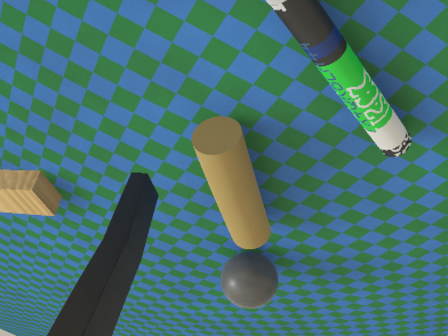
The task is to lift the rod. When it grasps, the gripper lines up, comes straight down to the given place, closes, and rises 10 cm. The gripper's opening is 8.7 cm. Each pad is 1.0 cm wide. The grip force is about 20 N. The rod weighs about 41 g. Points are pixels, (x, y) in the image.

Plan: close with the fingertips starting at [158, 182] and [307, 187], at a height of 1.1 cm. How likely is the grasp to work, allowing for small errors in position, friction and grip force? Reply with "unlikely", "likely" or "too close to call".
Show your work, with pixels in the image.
Way in: clear.
The fingers overlap it by 1.5 cm from their tips.
Width at the pads: 2.4 cm
Once gripped, the pads press on it head-on.
Weight: about 41 g
Center of mass: [235, 190], 0.1 cm horizontally from the middle of where it's gripped
The pads can hold that.
Answer: likely
